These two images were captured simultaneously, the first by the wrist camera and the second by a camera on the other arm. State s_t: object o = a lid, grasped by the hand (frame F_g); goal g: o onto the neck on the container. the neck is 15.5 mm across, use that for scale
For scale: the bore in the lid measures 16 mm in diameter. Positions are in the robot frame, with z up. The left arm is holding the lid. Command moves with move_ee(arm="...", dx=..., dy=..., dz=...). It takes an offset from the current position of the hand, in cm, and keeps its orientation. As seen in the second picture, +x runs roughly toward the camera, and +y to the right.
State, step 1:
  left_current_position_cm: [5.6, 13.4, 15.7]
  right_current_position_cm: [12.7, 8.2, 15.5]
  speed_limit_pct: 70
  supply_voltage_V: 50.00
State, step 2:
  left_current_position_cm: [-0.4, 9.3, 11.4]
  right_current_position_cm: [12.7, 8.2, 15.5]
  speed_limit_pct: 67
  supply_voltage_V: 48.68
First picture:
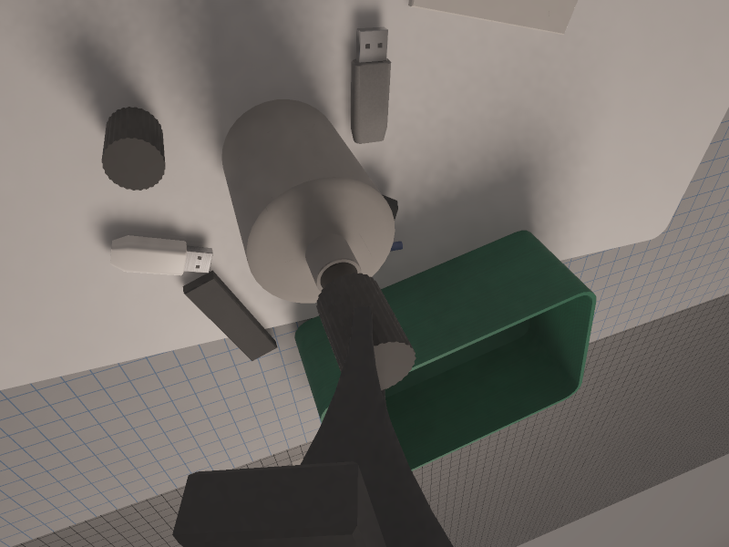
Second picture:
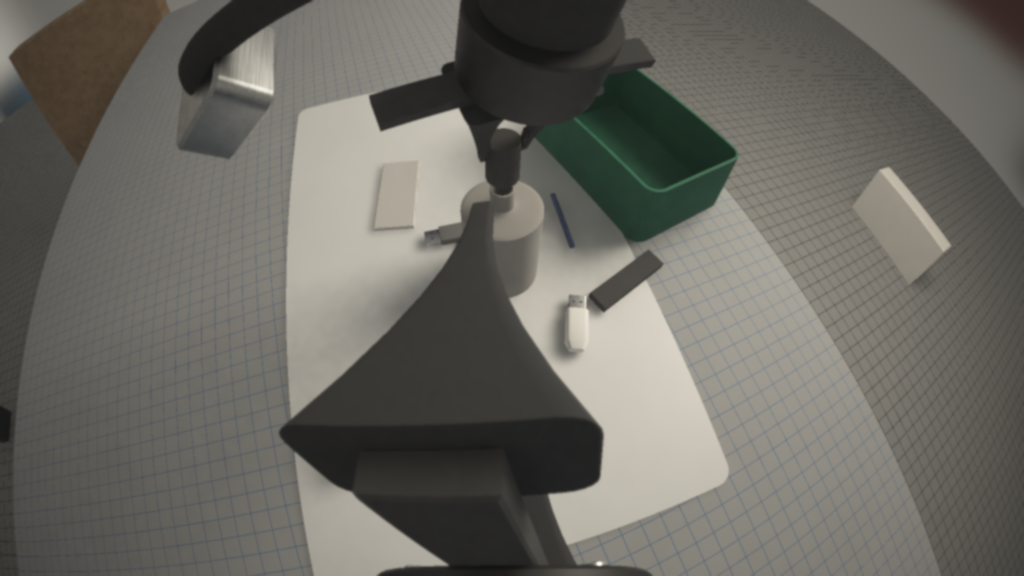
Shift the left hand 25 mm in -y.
move_ee(arm="left", dx=0.0, dy=-2.5, dz=0.0)

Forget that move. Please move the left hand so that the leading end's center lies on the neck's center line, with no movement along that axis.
move_ee(arm="left", dx=0.0, dy=0.0, dz=0.0)
